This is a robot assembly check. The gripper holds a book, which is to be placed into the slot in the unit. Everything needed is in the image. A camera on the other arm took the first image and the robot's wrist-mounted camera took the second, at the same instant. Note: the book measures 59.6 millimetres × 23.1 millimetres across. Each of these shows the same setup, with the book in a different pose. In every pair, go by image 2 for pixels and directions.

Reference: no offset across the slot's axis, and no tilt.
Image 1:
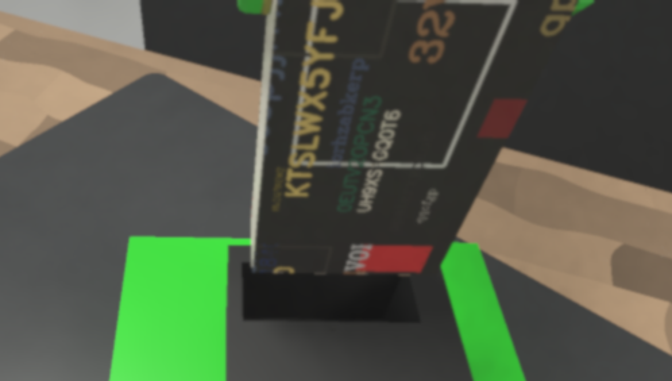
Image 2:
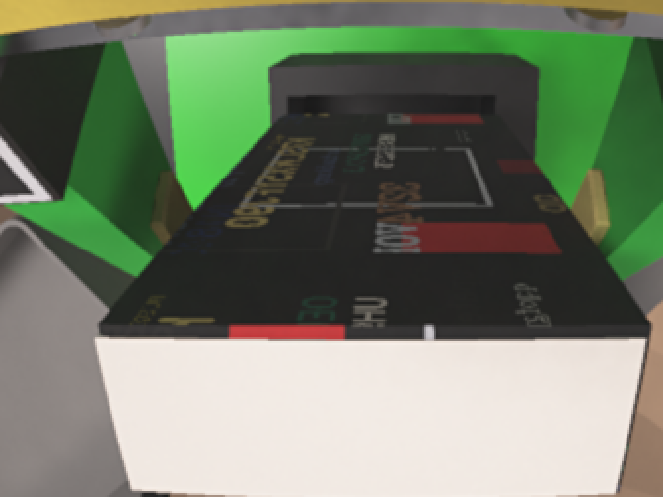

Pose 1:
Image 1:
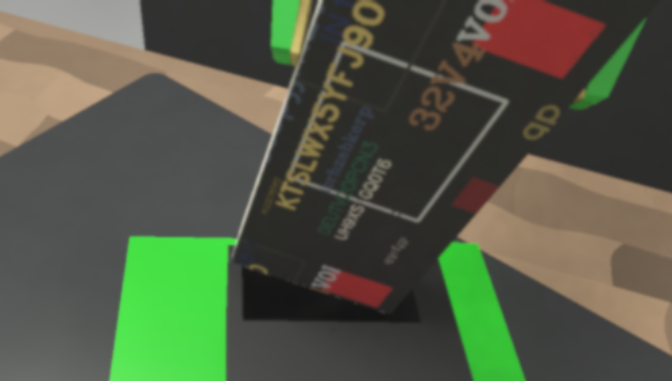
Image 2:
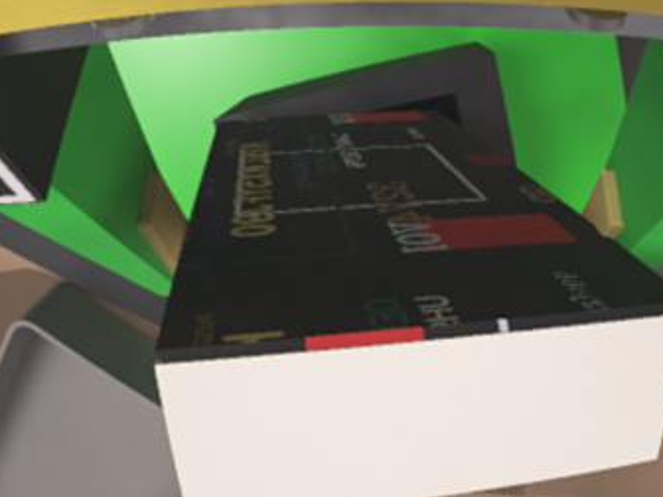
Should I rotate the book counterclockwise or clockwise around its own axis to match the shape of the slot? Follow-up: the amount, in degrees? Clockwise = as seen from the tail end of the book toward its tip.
Counterclockwise, 13°
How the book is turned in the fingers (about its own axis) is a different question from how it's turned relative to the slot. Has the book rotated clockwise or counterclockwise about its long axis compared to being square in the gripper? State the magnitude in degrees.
0°
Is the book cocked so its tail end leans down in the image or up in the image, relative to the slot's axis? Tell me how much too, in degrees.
0°
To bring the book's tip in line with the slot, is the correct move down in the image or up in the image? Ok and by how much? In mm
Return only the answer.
Down, 4.3 mm
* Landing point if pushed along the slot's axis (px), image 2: (331, 148)

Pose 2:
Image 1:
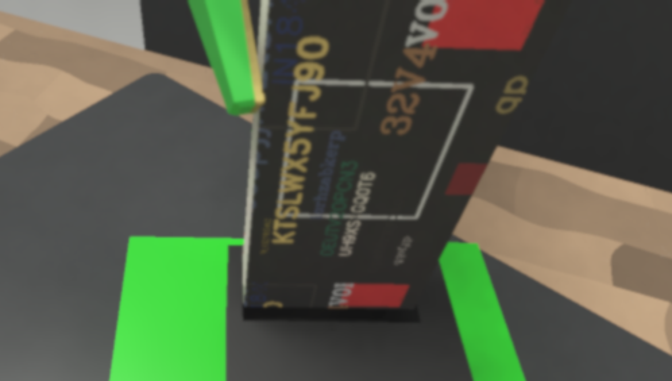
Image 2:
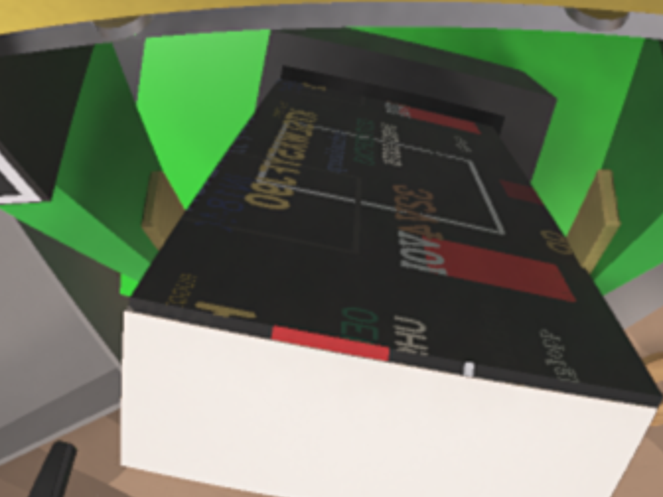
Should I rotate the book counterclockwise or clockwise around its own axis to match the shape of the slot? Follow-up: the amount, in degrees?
0°
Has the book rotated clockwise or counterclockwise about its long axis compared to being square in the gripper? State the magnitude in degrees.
Clockwise, 14°
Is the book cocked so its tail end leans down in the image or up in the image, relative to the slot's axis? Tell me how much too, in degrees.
0°
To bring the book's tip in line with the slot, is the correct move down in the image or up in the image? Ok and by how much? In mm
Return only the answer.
Up, 0.1 mm
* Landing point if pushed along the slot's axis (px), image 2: (377, 135)
